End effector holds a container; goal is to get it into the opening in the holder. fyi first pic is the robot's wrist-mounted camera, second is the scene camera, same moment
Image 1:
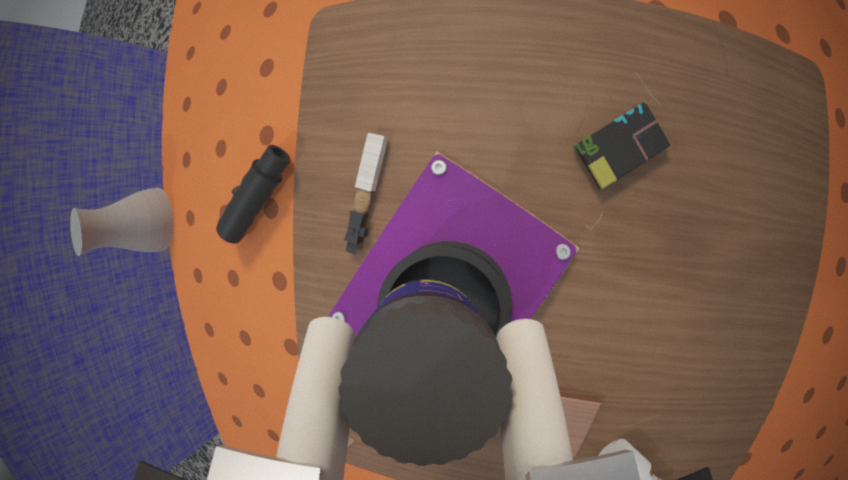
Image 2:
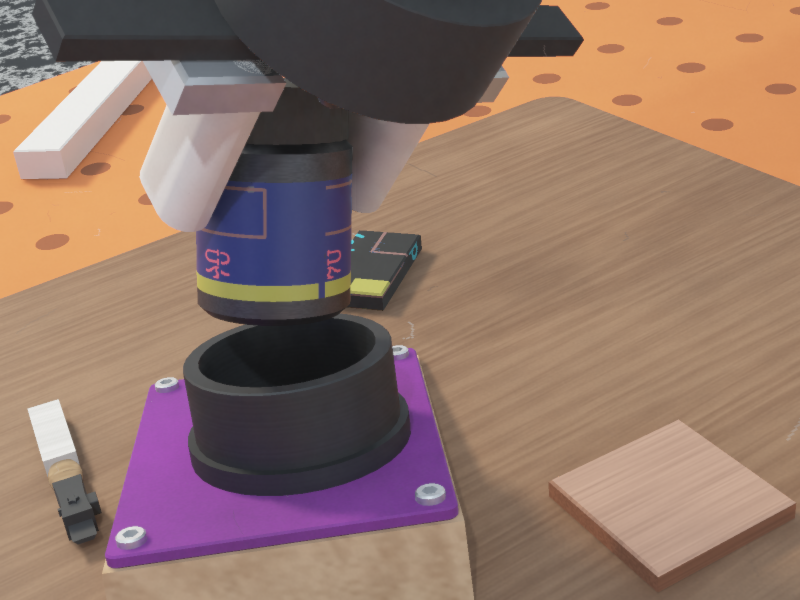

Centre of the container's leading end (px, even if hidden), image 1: (426, 330)
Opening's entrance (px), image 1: (441, 314)
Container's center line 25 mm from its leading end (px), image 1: (425, 353)
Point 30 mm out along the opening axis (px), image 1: (428, 334)
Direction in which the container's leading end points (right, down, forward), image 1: [0.01, 0.01, 1.00]
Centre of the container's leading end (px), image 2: (274, 308)
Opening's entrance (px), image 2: (287, 350)
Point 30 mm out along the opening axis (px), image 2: (268, 230)
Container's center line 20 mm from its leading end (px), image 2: (274, 223)
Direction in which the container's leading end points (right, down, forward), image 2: [-0.02, 0.97, 0.23]
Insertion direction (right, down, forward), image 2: [0.12, 0.94, 0.33]
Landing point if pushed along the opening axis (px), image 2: (282, 358)
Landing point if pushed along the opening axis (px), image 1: (431, 322)

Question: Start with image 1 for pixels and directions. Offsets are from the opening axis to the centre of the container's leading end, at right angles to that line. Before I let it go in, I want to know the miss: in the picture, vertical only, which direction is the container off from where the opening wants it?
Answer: Down

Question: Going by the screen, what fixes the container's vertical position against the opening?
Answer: Bring it higher

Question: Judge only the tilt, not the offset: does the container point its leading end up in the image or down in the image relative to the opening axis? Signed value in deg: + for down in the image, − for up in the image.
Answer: 0

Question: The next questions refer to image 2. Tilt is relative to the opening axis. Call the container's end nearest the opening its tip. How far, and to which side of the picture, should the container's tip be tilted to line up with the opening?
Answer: 9° to the right
